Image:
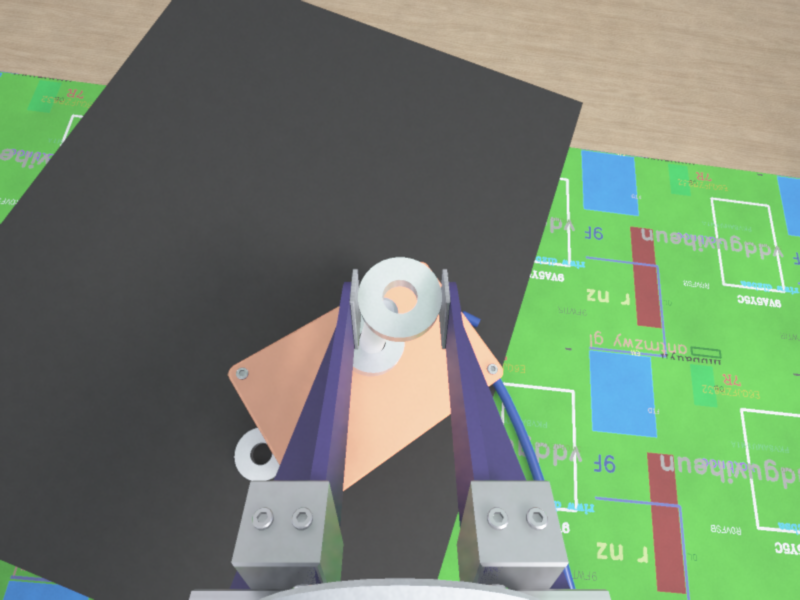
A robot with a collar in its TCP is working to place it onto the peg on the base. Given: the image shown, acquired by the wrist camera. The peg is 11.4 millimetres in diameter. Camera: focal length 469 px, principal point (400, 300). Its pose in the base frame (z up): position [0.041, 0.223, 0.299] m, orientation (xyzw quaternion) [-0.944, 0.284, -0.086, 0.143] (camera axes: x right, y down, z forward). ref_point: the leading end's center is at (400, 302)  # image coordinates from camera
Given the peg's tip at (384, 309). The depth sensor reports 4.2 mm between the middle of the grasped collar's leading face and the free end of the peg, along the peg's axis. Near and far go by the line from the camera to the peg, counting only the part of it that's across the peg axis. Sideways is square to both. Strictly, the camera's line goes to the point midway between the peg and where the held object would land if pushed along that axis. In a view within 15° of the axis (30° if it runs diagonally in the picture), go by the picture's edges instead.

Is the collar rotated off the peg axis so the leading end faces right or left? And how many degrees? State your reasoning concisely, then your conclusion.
Leading end at (400, 302)
10 mm back along its center line: (400, 294)
If it were straight, that would be at (404, 292)
The difference has a component of 3.6 px left
At about 2.86 px/mm, that's 3.6 / 2.86 = 1.3 mm
Its tail end leans asin(1.3 / 10) = 7° that way, so its leading end points right
Answer: 7 degrees right

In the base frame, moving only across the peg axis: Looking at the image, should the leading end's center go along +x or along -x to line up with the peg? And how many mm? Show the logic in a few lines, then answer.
Move right ≈ -4.4 mm, along [0.56, -0.82, -0.06]
Move to the far side ≈ -3.1 mm, along [0.82, 0.57, -0.08]
x: -4.4 × 0.56 + -3.1 × 0.82 = -5.0 mm
Answer: 5.0 mm -x

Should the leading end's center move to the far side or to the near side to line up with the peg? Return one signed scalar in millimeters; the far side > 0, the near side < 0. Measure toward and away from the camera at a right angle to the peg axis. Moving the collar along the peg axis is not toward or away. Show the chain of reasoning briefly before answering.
Leading end at (400, 302), peg at (384, 309)
Gap along the axis ≈ 4.2 mm
Pushed straight on, it lands at (398, 306)
Its miss has a component of 7.6 px to the far side
Scale that way ≈ 2.45 px/mm
Offset = 7.6 / 2.45 = 3.1 mm
Answer: -3.1

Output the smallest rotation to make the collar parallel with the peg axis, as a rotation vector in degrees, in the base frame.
[2, 10, 0]

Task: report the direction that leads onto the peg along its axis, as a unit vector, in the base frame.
[-0.10, 0.00, -0.99]

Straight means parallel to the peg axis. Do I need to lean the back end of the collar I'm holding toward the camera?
No.

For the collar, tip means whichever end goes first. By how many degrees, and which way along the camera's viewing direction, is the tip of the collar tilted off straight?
8° away from the camera
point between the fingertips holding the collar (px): (399, 293)
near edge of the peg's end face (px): (380, 317)
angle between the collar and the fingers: 61 degrees
